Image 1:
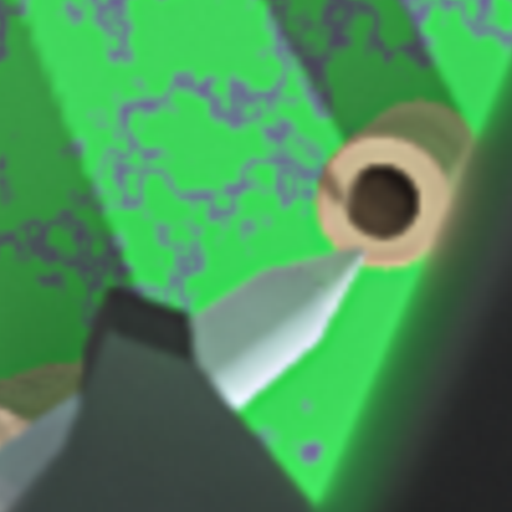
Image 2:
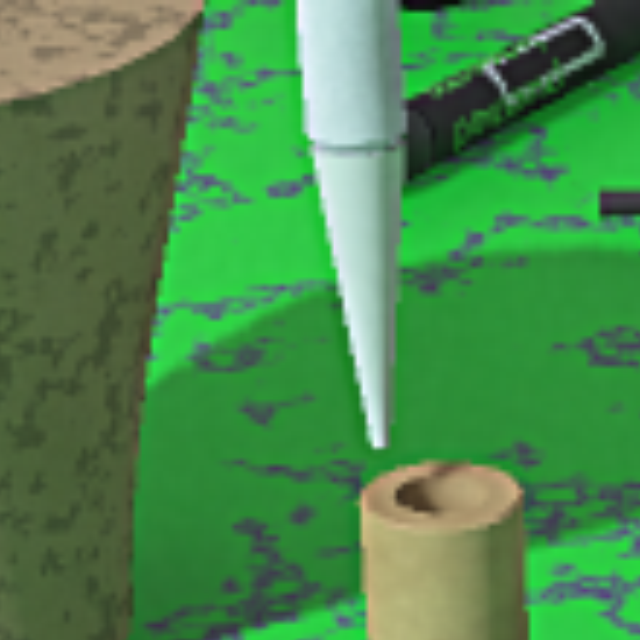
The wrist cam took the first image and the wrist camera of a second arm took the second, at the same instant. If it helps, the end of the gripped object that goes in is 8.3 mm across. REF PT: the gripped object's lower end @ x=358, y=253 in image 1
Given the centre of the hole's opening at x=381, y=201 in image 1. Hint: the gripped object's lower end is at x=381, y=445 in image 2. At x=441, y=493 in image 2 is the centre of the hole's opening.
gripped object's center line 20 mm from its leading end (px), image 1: x=306, y=292
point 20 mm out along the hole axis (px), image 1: x=349, y=235
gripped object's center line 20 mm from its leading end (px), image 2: x=363, y=221
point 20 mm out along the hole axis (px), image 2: x=430, y=279
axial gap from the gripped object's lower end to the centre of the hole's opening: 4.4 mm
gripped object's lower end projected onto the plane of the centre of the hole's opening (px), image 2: x=384, y=490
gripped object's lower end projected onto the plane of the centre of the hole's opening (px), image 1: x=365, y=245
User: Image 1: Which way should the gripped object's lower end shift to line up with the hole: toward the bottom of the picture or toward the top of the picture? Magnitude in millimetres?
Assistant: up, 5.2 mm
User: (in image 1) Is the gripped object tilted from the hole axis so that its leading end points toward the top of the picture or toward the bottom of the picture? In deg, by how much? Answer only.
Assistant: up, 1°
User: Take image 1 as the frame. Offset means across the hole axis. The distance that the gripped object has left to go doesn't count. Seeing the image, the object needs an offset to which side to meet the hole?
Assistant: The right
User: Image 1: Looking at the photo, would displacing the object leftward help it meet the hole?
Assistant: No
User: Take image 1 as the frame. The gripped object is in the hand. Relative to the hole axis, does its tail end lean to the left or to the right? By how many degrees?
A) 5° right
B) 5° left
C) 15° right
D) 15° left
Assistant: B
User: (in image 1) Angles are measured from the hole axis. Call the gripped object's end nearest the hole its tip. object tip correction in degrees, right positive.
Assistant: -5
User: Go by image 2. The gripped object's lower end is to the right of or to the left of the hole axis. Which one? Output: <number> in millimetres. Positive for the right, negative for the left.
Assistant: -5.3
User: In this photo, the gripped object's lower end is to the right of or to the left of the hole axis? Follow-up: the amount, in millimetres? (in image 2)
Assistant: left, 5.3 mm
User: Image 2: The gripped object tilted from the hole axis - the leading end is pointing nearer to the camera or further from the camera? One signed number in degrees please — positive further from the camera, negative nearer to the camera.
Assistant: -5
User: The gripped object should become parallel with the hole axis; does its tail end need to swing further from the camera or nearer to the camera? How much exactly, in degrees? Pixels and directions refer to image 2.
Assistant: nearer, 5°
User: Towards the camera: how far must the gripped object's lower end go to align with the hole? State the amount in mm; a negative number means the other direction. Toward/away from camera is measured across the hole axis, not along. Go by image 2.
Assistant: 1.3
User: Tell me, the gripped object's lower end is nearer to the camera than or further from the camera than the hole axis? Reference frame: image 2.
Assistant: further
